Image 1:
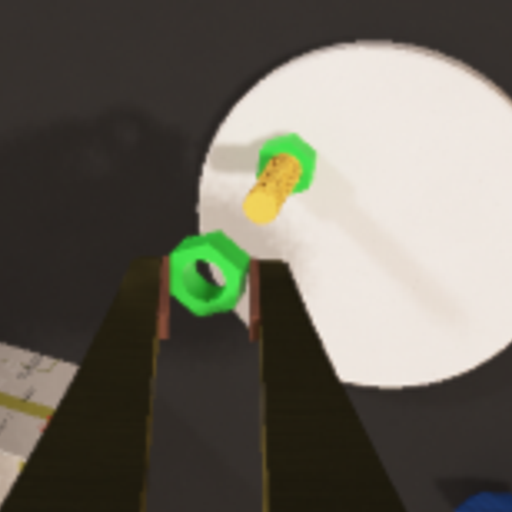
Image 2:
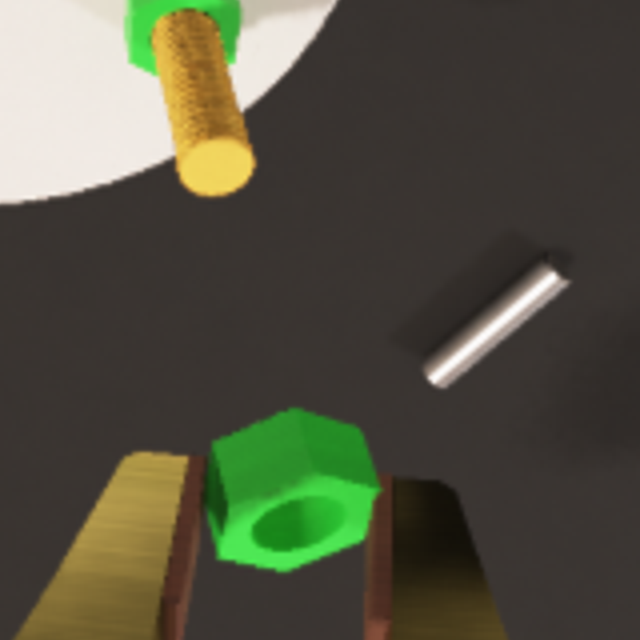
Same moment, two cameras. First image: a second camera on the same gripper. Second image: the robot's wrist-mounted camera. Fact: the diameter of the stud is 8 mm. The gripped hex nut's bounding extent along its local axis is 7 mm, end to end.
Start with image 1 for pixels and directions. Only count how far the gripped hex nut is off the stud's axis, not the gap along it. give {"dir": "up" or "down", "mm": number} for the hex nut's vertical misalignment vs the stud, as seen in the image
{"dir": "up", "mm": 3.0}
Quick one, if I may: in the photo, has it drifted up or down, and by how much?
Up, 3.0 mm
